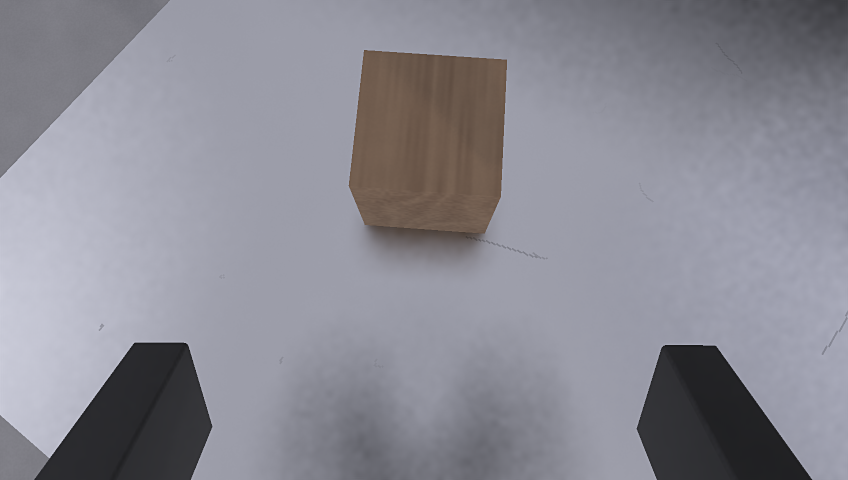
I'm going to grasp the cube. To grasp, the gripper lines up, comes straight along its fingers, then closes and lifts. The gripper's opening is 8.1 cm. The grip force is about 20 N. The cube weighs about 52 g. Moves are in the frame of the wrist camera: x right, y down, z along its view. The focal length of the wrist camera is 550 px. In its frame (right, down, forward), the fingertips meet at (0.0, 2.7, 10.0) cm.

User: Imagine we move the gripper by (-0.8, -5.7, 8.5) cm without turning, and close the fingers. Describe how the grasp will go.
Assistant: It's held firmly, and lifts cleanly.

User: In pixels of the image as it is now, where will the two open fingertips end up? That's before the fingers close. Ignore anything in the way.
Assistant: (280, 150) and (522, 151)
